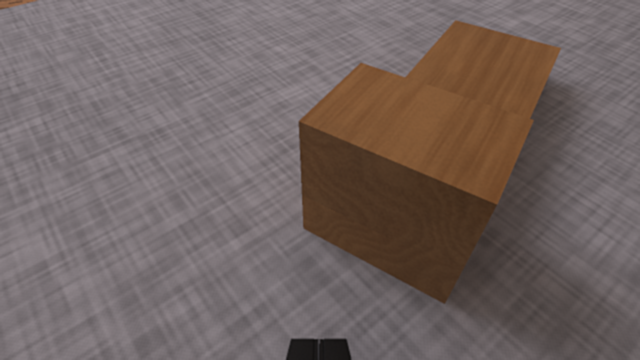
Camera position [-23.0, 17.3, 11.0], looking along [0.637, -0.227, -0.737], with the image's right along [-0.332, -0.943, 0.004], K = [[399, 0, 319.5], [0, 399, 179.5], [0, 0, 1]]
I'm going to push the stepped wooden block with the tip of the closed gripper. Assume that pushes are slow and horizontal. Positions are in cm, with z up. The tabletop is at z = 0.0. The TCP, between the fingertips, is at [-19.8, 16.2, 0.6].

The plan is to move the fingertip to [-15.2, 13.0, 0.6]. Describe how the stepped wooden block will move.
It slides, and turns clockwise by about 5° (seen from above).

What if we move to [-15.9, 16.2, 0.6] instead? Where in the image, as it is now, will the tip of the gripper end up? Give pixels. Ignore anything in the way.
[278, 237]
